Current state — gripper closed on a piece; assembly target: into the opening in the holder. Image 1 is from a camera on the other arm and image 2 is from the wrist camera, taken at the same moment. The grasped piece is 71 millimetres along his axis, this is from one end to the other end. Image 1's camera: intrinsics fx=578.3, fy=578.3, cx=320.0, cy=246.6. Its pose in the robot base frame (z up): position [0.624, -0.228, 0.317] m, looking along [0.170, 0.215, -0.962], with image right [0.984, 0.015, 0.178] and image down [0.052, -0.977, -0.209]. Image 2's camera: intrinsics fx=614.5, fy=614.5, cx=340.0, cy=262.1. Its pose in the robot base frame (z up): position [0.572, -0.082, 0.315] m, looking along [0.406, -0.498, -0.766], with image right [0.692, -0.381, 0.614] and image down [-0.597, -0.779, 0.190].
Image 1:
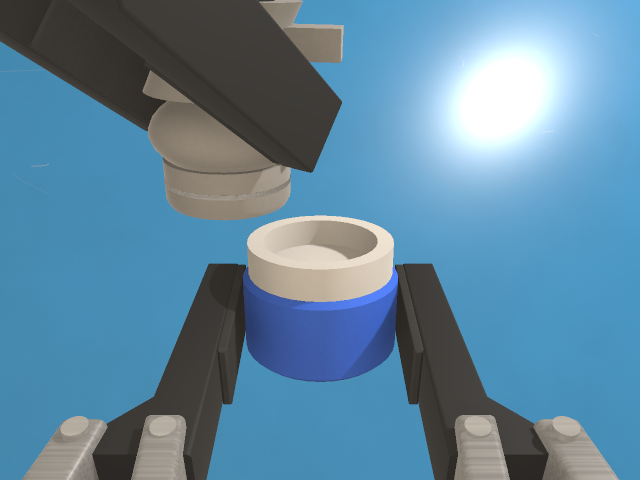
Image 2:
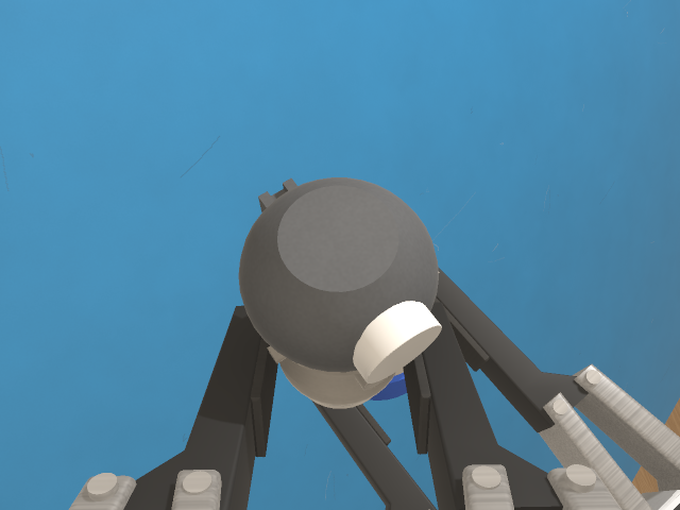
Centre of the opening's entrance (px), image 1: (320, 239)
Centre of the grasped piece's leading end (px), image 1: (229, 198)
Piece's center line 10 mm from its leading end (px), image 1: (227, 155)
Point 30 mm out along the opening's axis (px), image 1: (320, 118)
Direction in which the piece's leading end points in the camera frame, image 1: [-0.02, 0.91, 0.42]
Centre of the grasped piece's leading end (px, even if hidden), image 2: (340, 360)
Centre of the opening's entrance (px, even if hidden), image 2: (377, 313)
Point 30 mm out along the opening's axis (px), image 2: (377, 269)
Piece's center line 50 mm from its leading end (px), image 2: (338, 286)
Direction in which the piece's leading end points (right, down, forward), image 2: [0.00, 0.45, 0.89]
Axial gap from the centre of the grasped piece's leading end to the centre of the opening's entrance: 13.4 mm
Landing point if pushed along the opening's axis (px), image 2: (342, 375)
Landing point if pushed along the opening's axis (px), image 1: (232, 252)

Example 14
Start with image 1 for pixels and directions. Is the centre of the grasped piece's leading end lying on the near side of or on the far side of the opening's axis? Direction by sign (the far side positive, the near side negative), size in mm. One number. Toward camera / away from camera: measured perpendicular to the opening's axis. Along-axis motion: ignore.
-7.0

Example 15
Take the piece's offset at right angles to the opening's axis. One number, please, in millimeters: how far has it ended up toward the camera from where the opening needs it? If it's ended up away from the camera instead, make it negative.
+7.0 mm

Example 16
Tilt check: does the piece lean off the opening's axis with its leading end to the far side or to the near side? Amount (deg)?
Far side, 3°

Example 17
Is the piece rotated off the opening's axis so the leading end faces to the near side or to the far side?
Far side

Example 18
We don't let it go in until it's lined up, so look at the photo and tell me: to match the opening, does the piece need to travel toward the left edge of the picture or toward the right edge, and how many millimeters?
Toward the right edge, 21.4 mm

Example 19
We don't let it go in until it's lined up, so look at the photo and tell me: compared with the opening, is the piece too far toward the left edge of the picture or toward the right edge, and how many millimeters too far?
Toward the left edge, 21.4 mm

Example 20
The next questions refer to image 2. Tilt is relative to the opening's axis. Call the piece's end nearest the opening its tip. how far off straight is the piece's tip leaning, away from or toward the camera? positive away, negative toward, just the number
+2°

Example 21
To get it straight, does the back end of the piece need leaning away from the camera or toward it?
Away from the camera
